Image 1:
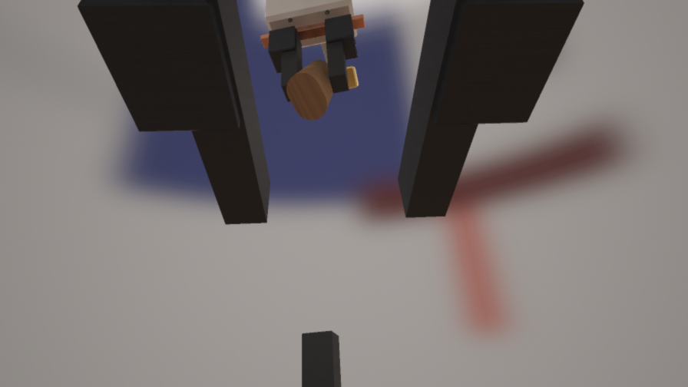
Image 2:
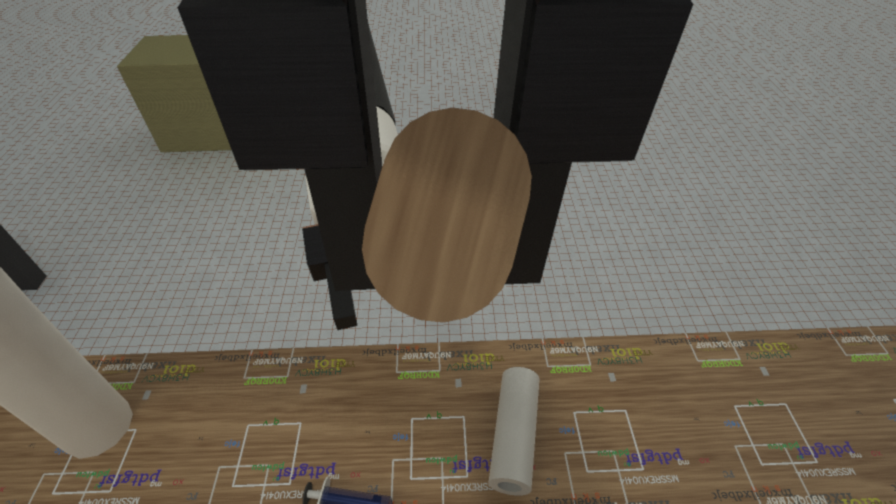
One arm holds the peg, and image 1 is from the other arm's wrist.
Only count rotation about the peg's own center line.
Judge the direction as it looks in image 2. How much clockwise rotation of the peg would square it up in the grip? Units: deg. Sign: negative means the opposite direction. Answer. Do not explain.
-17.3

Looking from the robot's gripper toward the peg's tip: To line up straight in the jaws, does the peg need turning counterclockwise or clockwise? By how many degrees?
17.3° counterclockwise
